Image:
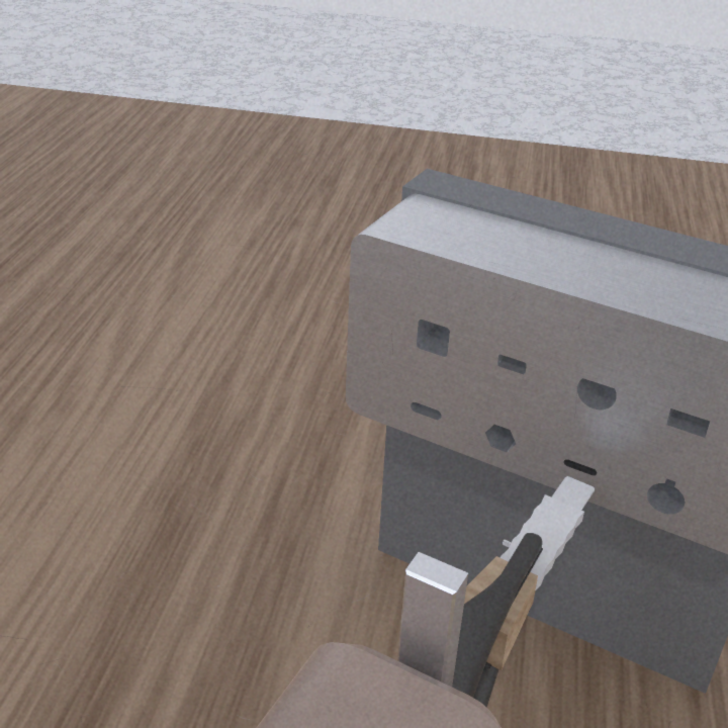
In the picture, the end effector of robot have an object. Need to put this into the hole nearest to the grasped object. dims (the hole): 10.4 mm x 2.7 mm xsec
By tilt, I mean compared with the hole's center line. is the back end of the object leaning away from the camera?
yes

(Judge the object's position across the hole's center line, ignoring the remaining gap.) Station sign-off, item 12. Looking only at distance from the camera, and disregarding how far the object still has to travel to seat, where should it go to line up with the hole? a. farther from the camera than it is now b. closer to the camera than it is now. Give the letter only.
a

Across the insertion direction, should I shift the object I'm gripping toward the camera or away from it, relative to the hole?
I should shift it away from the camera.

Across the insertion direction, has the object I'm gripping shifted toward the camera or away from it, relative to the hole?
It has shifted toward the camera.

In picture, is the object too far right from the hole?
Yes

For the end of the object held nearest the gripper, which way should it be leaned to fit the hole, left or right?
right
